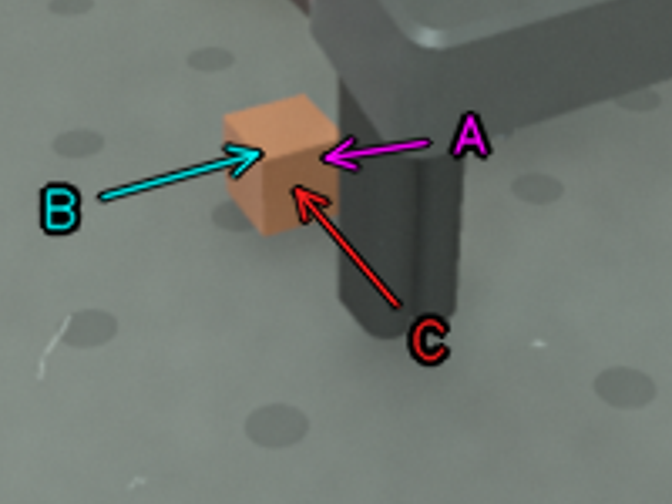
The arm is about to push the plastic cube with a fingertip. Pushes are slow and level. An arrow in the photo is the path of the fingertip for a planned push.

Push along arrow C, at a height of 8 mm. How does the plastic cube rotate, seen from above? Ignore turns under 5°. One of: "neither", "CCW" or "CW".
neither
